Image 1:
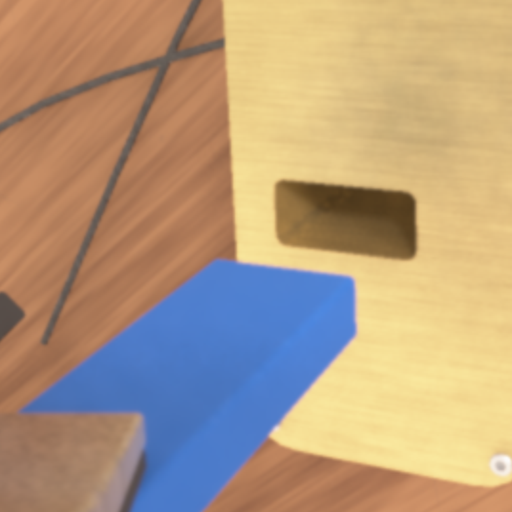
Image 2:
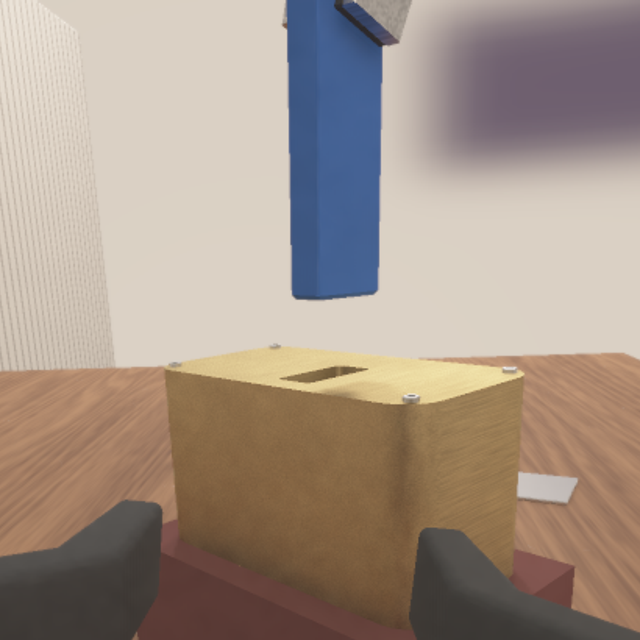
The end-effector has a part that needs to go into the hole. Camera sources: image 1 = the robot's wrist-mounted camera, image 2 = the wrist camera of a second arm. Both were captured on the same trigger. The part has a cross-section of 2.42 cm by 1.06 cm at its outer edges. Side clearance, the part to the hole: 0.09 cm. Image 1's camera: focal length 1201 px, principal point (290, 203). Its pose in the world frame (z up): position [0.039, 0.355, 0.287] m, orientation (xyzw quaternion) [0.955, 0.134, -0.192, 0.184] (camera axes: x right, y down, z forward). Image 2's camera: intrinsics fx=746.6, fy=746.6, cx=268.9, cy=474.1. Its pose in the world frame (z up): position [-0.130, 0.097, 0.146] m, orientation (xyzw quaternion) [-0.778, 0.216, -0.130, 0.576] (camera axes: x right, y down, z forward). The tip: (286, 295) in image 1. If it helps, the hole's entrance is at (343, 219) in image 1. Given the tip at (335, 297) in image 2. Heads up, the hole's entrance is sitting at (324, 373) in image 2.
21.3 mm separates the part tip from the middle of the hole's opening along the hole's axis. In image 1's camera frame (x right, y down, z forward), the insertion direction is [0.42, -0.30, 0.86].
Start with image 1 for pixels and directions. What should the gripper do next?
Move the part 0.9 mm to the right and 5.8 mm toward the top of the picture. Then push it straight in.
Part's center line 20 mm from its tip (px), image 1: (229, 348)
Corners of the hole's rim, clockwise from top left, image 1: (273, 178), (416, 192), (417, 262), (276, 245)
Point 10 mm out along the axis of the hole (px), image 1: (320, 238)
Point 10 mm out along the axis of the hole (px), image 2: (324, 338)
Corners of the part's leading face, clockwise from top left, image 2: (296, 299), (351, 293), (374, 294), (319, 300)
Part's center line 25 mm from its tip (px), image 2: (335, 197)
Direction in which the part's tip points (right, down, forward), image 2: [0.03, 0.95, 0.30]
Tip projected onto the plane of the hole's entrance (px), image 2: (337, 376)
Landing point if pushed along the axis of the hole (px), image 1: (338, 250)
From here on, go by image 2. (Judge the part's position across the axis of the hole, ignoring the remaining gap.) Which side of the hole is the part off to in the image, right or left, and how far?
Right, 3.4 mm
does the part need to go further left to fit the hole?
yes
